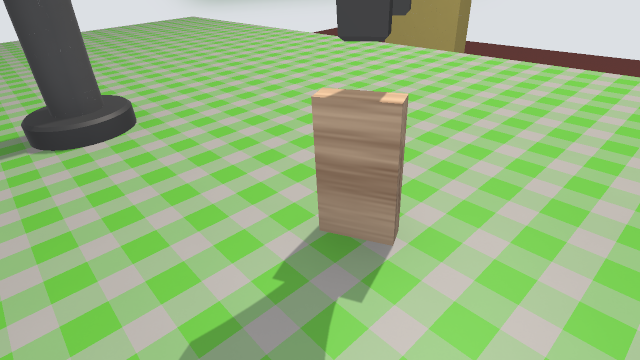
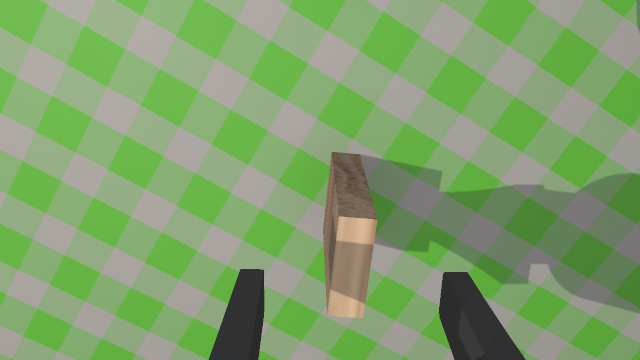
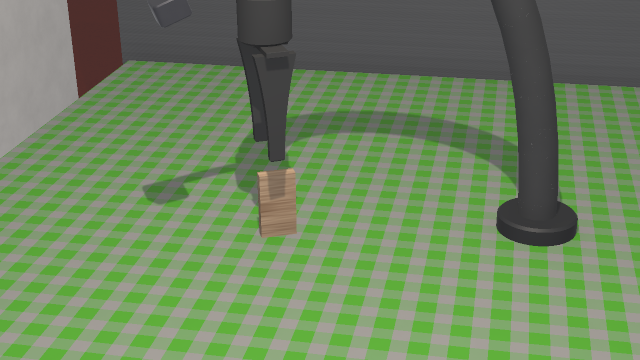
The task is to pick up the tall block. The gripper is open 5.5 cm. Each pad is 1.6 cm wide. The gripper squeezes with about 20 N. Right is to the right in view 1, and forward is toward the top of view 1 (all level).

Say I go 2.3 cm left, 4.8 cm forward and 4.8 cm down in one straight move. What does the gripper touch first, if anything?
The tall block
